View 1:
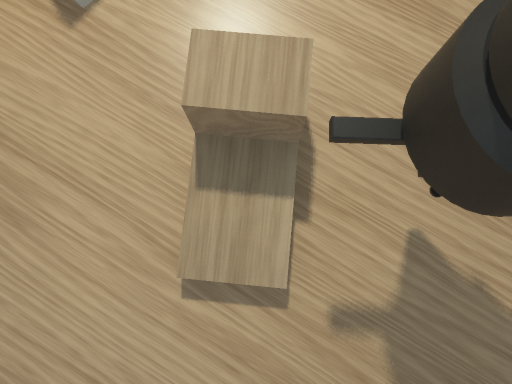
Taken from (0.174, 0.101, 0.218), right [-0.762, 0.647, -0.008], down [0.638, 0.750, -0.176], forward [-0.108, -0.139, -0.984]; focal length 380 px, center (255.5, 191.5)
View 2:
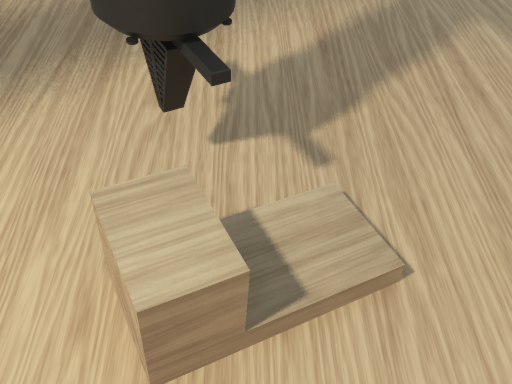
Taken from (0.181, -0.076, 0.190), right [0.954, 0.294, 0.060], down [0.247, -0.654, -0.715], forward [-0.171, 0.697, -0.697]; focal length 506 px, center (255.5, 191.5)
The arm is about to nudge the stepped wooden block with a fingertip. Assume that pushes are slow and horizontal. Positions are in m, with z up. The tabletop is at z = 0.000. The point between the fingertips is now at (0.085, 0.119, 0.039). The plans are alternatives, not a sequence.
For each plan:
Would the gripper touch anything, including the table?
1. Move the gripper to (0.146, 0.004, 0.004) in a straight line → Yes.
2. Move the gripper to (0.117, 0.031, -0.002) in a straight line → Yes.
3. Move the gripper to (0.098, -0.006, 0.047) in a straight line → Yes.
